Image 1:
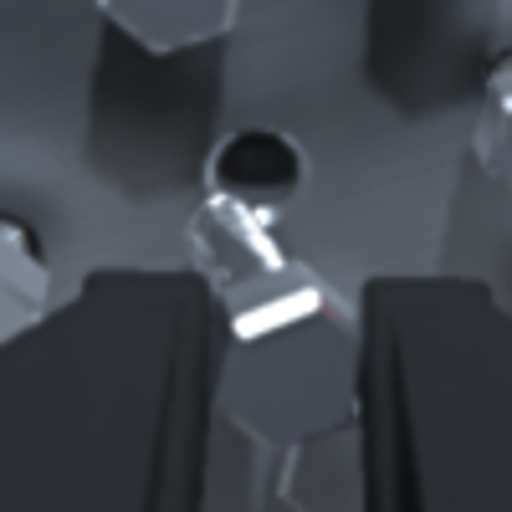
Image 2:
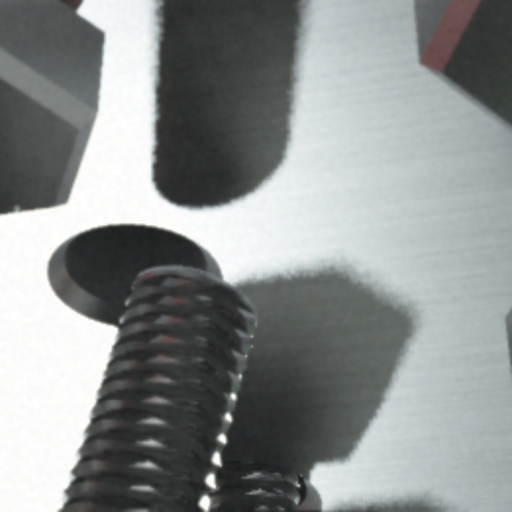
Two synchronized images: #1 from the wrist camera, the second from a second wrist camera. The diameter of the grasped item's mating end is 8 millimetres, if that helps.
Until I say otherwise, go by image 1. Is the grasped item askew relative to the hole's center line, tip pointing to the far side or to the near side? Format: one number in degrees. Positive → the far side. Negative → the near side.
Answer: 5

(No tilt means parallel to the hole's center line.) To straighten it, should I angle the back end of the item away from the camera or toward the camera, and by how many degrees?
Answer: Away from the camera, 5 degrees

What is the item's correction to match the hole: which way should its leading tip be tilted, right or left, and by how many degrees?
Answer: Right, 13 degrees

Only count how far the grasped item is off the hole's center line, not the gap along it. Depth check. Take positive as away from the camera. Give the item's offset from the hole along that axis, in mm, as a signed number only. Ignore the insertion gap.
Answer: +3.6

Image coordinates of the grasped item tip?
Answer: (222, 231)

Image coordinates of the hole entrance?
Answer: (258, 176)

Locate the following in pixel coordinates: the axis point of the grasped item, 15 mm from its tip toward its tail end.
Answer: (261, 308)

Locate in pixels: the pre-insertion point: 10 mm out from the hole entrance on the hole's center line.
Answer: (262, 230)

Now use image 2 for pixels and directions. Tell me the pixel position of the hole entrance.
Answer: (134, 278)

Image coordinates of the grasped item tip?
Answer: (195, 301)

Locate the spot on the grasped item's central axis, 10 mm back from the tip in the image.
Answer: (149, 451)

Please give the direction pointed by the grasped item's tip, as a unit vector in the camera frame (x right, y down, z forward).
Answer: [0.32, -0.72, 0.62]

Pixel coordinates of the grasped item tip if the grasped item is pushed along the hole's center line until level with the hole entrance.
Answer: (196, 245)

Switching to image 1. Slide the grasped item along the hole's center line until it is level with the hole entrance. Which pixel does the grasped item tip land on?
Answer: (222, 209)

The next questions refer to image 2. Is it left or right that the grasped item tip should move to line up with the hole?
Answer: Left

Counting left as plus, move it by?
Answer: 3.8 mm
